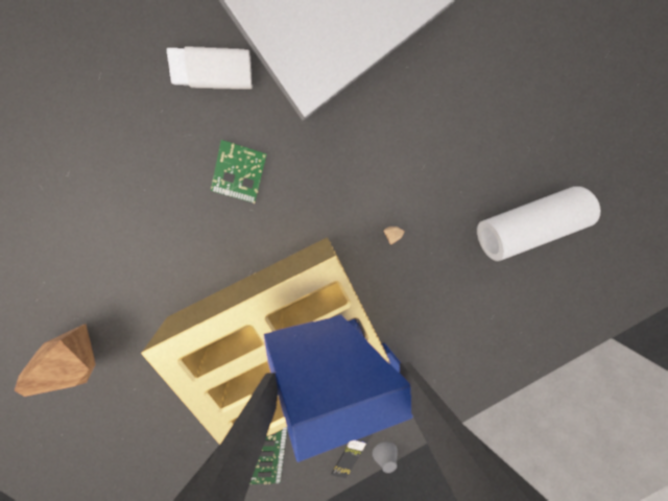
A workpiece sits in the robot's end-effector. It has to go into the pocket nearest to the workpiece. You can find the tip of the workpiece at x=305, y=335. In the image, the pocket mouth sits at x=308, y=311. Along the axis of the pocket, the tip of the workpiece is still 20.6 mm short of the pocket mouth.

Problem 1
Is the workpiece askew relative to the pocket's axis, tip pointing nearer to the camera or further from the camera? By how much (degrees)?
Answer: 6° further

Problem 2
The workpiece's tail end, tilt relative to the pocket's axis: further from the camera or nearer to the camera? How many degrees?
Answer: 6° nearer

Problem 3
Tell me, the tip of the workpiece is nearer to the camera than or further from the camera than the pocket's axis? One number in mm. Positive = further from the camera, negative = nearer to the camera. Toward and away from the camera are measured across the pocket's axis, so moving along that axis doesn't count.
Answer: 6

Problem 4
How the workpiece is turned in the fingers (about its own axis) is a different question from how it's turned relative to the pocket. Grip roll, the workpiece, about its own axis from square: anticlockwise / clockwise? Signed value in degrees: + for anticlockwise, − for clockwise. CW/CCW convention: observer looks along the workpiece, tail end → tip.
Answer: 1

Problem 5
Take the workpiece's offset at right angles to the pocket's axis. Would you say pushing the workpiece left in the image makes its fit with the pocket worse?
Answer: Yes

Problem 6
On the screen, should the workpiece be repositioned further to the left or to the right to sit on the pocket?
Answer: It should be repositioned further to the right.

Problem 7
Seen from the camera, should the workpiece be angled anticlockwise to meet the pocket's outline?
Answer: Yes

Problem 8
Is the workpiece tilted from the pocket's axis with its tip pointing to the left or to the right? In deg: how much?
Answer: 13° left

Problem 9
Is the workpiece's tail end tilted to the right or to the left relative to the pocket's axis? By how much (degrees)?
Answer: 13° right
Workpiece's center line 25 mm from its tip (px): x=316, y=353
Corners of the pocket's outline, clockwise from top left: x=266, y=317, x=337, y=282, x=349, y=304, x=280, y=339
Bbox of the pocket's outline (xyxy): [266, 282, 349, 339]
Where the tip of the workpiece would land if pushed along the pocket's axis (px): x=303, y=319
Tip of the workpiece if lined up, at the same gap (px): x=310, y=326
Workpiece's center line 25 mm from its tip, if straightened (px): x=307, y=359
